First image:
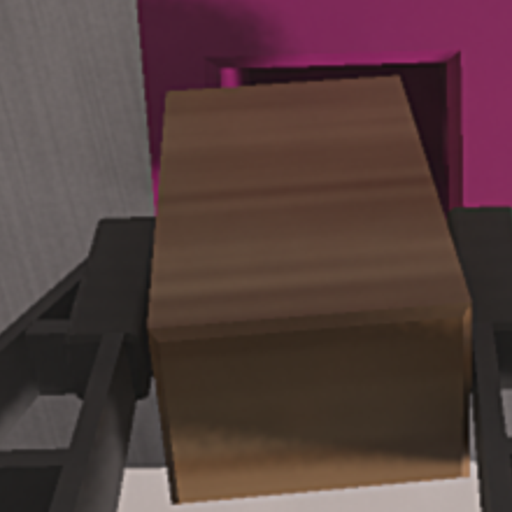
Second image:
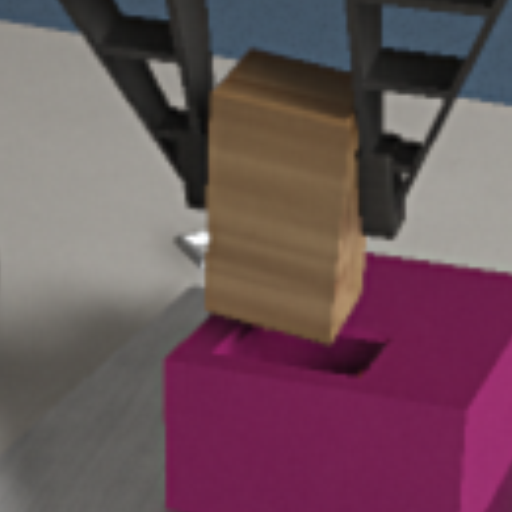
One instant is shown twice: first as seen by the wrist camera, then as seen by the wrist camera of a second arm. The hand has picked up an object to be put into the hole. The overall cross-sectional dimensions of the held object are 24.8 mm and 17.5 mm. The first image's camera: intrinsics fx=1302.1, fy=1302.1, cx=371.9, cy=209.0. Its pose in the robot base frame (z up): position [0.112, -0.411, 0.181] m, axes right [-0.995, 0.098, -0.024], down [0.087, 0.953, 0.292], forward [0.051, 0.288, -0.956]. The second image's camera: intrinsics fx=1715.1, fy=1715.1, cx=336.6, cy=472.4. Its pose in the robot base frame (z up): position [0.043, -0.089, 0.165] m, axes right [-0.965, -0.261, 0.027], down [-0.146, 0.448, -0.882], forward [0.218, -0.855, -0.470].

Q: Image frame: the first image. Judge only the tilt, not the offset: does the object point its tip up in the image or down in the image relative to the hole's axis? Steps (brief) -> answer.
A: Tip at (288, 153)
30 mm back along its center line: (304, 300)
If it were straight, that would be at (258, 239)
The difference has a component of 64.2 px down in the image
At about 10.56 px/mm, that's 64.2 / 10.56 = 6.1 mm
Its tail end leans asin(6.1 / 30) = 12° that way, so its tip points up in the image
Answer: Up

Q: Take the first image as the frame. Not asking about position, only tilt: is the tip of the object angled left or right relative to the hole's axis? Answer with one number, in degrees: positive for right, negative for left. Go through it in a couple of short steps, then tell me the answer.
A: Tip at (288, 153)
30 mm back along its center line: (304, 300)
If it were straight, that would be at (258, 239)
The difference has a component of 43.4 px right
At about 11.17 px/mm, that's 43.4 / 11.17 = 3.9 mm
Its tail end leans asin(3.9 / 30) = 7° that way, so its tip points left
Answer: -7

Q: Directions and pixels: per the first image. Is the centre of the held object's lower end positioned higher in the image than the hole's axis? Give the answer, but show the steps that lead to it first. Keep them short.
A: Tip at (288, 153), hole at (335, 147)
Gap along the axis ≈ 6.5 mm
Pushed straight in, it lands at (292, 139)
Its miss has a component of 7.2 px up in the image
Scale that way ≈ 8.43 px/mm
Offset = 7.2 / 8.43 = 0.9 mm
Answer: Yes

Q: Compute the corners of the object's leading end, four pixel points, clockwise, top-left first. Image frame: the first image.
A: (174, 94), (391, 80), (394, 208), (188, 224)

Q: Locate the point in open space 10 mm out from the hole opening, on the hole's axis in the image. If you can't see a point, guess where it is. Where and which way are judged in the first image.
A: (331, 170)

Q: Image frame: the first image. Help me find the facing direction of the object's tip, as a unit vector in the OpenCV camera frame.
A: [-0.11, -0.48, 0.87]

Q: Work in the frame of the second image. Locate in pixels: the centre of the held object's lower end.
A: (283, 305)

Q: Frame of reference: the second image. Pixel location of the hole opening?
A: (305, 342)

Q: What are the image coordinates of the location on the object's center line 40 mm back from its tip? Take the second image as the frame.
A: (295, 117)

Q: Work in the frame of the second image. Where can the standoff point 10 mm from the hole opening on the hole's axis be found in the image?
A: (306, 293)

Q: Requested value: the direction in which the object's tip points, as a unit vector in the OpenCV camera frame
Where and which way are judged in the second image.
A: [-0.08, 0.74, 0.66]

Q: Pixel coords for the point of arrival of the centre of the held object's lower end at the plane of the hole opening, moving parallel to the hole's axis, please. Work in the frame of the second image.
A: (282, 336)
